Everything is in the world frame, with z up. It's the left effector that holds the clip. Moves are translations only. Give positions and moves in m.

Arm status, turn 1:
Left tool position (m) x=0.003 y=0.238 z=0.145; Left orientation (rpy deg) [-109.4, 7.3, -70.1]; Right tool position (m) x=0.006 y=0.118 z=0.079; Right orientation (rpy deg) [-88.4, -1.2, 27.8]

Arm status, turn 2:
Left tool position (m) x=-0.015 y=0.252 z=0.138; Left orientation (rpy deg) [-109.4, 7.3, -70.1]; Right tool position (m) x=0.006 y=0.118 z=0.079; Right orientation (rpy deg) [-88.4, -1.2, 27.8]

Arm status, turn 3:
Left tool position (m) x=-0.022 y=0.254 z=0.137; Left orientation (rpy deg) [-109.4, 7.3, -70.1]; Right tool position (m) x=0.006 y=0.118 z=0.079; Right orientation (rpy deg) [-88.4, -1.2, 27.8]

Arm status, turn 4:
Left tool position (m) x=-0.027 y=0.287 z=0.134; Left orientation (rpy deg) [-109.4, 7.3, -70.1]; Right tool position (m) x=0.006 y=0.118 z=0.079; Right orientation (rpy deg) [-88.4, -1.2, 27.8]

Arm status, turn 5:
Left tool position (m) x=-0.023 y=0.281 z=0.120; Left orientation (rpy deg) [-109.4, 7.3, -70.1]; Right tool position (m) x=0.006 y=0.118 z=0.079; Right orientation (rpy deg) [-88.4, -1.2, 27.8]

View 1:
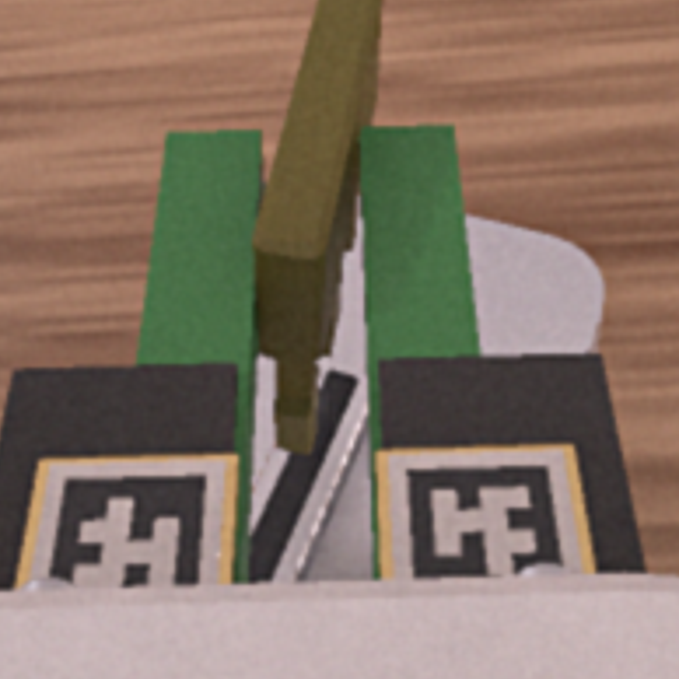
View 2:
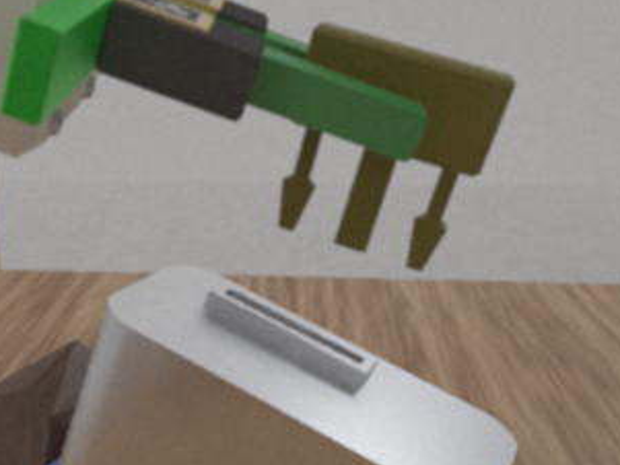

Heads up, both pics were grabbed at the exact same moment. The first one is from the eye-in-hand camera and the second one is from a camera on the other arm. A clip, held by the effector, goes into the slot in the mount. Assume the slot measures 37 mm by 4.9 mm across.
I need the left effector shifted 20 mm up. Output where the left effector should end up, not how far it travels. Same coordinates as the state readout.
x=-0.023 y=0.281 z=0.140

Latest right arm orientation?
[-88.4, -1.2, 27.8]
